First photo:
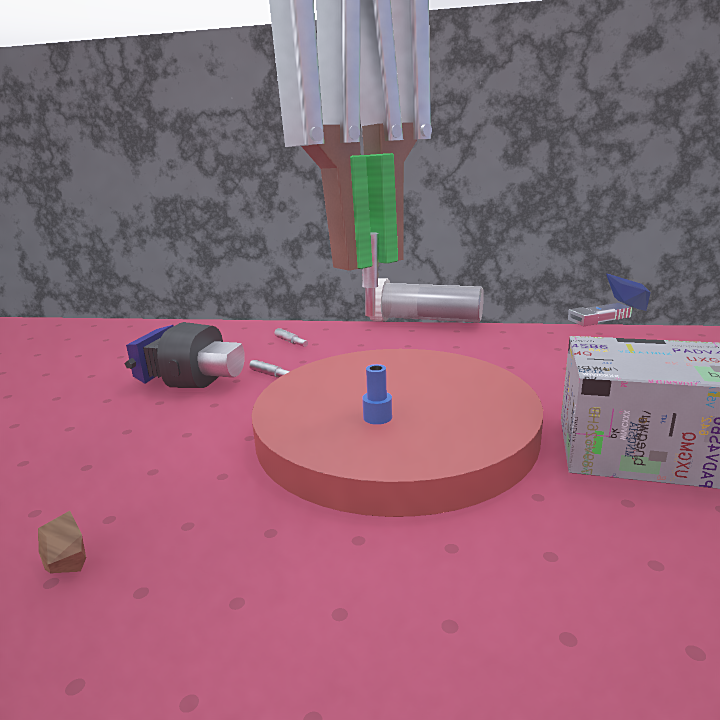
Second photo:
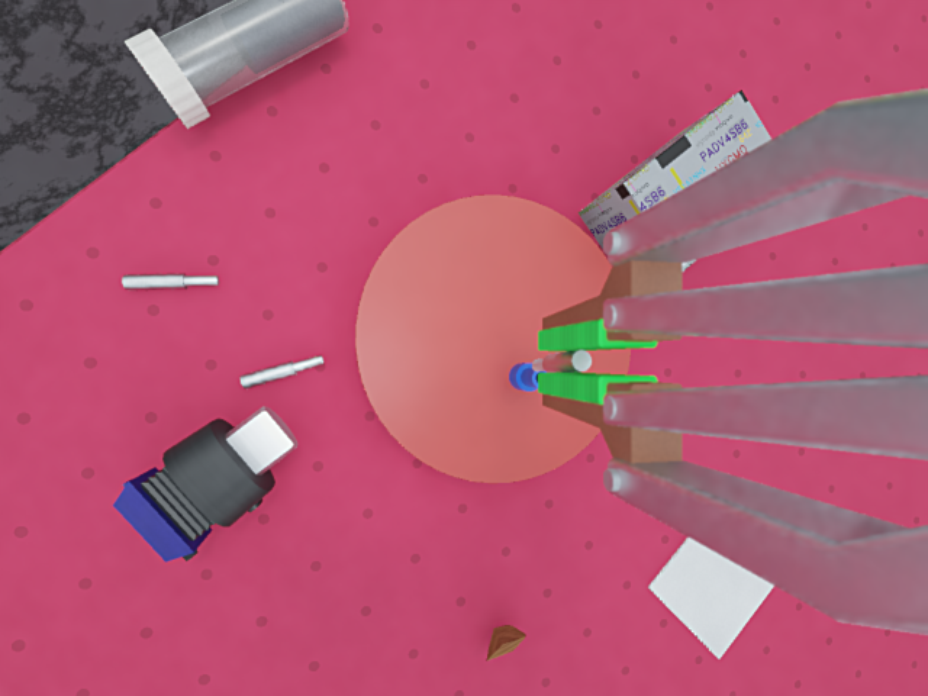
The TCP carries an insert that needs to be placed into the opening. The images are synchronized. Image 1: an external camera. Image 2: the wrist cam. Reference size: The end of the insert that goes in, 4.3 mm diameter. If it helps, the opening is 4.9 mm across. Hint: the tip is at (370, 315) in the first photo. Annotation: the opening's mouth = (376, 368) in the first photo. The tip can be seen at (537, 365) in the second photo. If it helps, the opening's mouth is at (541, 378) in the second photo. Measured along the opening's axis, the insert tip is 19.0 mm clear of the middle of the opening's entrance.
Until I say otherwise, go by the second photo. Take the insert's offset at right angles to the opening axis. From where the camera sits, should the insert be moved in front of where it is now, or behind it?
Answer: behind

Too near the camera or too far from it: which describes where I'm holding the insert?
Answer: Too near the camera.

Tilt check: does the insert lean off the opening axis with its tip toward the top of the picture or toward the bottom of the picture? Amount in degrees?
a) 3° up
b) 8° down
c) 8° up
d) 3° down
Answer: d

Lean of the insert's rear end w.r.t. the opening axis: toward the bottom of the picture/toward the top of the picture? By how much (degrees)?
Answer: 3° up

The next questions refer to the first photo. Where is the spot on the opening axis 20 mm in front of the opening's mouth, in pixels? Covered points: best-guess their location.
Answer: (374, 320)

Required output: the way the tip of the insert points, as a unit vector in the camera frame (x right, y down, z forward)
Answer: [0.00, 0.94, 0.35]

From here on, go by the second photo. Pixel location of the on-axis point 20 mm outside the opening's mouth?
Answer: (564, 380)

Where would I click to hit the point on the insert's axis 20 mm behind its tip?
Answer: (562, 362)

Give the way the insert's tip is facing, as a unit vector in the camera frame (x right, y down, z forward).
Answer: [-0.23, 0.05, 0.97]

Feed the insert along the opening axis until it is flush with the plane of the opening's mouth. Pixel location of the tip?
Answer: (518, 365)

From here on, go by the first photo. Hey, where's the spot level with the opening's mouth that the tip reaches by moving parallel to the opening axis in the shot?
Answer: (371, 358)
